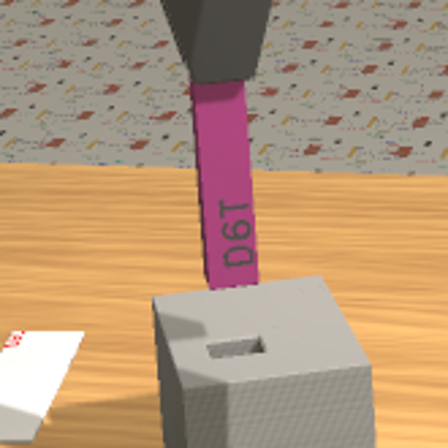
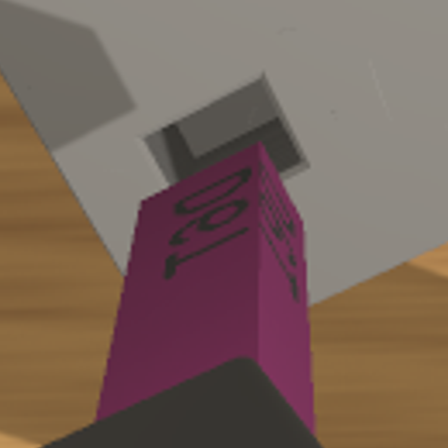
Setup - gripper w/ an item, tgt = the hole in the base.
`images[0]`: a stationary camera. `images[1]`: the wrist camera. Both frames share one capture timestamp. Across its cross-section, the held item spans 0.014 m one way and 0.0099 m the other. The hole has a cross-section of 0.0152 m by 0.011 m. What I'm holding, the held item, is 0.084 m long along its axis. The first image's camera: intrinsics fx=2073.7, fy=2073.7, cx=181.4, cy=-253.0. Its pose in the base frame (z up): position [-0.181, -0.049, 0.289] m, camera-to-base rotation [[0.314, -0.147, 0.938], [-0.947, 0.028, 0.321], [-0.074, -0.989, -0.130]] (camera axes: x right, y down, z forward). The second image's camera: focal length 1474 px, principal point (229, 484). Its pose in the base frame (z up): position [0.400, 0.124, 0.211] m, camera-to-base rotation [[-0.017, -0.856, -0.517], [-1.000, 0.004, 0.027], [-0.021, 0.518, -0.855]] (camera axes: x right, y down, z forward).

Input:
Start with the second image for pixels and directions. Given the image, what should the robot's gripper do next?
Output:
It's lined up and straight, so slide it straight in.
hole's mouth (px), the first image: (235, 346)
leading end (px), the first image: (231, 281)
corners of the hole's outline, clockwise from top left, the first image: (205, 342), (258, 335), (265, 351), (211, 358)
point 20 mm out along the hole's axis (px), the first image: (230, 278)
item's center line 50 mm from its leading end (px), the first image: (218, 108)
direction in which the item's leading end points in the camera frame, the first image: [0.08, 0.99, 0.13]
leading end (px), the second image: (222, 211)
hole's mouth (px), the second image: (222, 152)
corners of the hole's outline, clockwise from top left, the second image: (142, 140), (259, 80), (302, 164), (187, 221)
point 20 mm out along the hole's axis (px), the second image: (217, 215)
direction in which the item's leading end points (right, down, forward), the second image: [0.02, -0.52, 0.85]
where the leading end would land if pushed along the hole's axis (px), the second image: (226, 151)
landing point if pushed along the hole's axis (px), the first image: (236, 346)
